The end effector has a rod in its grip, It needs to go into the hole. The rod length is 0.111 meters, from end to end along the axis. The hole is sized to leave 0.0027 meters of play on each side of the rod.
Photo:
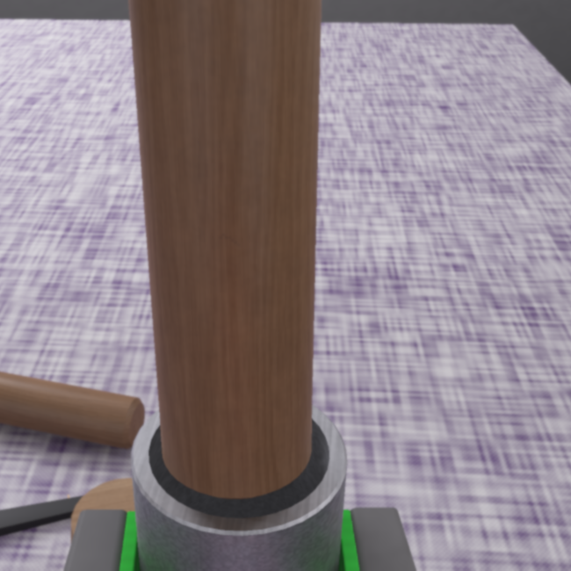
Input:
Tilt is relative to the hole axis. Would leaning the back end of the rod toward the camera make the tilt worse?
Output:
No
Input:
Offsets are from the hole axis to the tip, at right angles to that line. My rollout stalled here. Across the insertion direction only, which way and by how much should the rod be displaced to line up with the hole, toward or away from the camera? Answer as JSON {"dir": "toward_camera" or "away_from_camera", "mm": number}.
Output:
{"dir": "away_from_camera", "mm": 2.4}
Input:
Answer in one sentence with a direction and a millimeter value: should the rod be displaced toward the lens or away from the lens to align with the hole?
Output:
It should be displaced 2.4 mm away from the lens.
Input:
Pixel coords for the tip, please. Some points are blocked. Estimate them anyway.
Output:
(236, 456)
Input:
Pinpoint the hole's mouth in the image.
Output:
(238, 449)
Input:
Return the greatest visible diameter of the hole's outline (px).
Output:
180 px
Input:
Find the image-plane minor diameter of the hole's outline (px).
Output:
125 px
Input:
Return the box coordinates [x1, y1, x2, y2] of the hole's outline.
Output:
[149, 392, 329, 518]
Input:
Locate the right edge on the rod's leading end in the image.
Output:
(297, 456)
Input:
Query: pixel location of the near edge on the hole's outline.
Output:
(239, 518)
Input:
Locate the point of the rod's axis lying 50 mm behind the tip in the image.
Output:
(228, 132)
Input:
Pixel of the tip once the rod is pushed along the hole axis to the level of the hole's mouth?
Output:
(236, 460)
